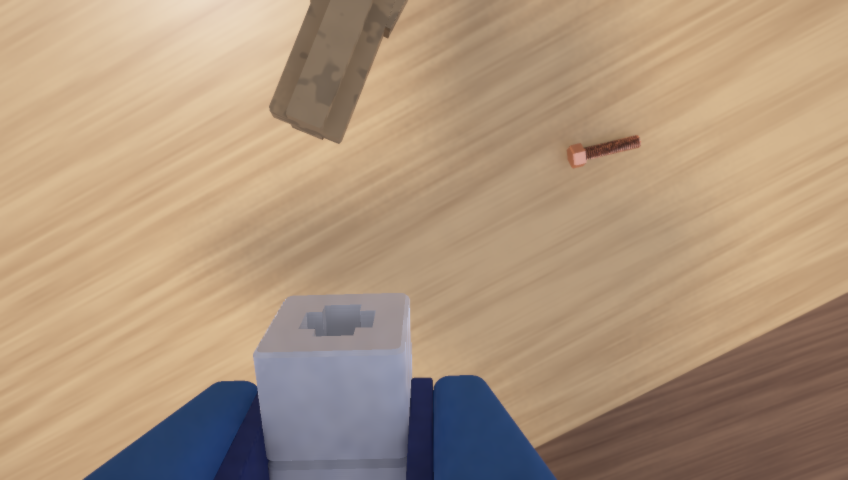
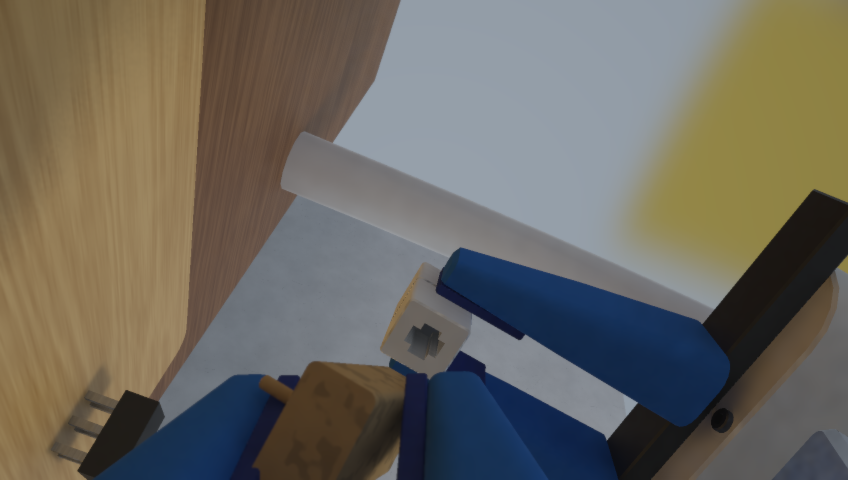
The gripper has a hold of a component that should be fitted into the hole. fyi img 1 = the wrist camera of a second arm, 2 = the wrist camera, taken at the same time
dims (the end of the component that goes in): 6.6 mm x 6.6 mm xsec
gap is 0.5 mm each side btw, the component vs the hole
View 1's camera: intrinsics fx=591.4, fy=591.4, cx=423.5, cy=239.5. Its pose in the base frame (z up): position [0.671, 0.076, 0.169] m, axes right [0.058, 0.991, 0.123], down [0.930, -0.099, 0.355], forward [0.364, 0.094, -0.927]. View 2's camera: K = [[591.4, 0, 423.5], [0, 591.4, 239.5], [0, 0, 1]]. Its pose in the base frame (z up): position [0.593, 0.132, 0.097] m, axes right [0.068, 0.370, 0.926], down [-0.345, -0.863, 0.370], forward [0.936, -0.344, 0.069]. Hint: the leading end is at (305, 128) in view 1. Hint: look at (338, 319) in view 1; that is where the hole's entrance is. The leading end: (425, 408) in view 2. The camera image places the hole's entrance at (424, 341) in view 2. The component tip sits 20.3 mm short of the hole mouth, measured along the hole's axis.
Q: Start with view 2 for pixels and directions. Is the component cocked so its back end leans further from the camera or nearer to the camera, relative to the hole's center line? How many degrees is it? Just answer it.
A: Nearer, 28 deg

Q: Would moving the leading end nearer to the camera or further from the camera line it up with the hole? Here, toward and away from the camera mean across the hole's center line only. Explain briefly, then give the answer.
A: View 2: leading end at (425, 408), hole at (424, 341)
View 1: leading end at (305, 128), hole at (338, 319)
Let g be the gap along the axis, d the offset away from view 2's camera, and s the offset to the right in view 2
s ≈ 3.0 mm
In view 2 it looks 11.0 mm out along the axis: 0.46 g + 0.89 d - 0.02 s = 11.0
In view 1 it looks 17.1 mm out along the axis: 0.91 g - 0.06 d - 0.41 s = 17.1
Solving: g = 20.3 mm, d = 1.9 mm
Final answer: Nearer

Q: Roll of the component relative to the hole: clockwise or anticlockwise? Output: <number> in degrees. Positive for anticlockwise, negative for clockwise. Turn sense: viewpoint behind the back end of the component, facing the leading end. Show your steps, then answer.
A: Across its leading end, its midline runs from (416, 425) to (434, 391)
Matched to the hole, that would run from (415, 424) to (436, 392)
So it's rolled about 6° anticlockwise
Final answer: 6

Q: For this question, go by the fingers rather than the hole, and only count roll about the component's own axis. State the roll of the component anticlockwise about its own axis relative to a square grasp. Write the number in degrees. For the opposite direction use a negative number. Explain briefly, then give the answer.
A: Across its leading end, its midline runs from (416, 425) to (434, 391)
Square in the fingers, that would run from (426, 427) to (425, 388)
So it's rolled about 29° clockwise
Final answer: -29
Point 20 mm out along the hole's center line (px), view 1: (322, 126)
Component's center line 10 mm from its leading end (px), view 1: (346, 24)
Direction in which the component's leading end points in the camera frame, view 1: [-0.36, 0.93, -0.04]
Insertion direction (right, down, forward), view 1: [0.03, 0.95, 0.30]
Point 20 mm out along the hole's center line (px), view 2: (411, 394)
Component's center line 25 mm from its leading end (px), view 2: (391, 417)
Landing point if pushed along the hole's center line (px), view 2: (436, 353)
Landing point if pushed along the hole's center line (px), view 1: (324, 334)

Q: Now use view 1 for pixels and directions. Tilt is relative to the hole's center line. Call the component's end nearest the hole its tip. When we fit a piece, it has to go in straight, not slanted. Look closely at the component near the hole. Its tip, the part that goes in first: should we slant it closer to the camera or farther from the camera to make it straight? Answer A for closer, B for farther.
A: B

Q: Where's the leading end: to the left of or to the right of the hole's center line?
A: Left
